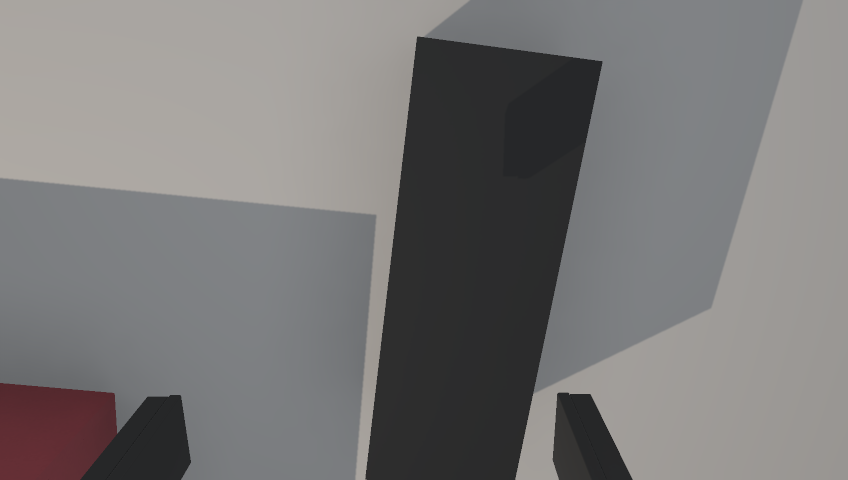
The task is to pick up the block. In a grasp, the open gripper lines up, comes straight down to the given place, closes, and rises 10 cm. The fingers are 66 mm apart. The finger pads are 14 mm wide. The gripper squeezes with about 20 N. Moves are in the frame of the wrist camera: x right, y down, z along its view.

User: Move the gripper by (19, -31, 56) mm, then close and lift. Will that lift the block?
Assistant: Yes

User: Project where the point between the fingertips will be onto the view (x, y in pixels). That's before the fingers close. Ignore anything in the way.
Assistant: (458, 250)

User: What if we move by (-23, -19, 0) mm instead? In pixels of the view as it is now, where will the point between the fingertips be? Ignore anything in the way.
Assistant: (242, 323)

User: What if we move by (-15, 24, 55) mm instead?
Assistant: (334, 451)

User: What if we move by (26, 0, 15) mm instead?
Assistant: (504, 404)

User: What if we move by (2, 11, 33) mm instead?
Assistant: (392, 430)

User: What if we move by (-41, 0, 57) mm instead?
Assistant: (241, 361)
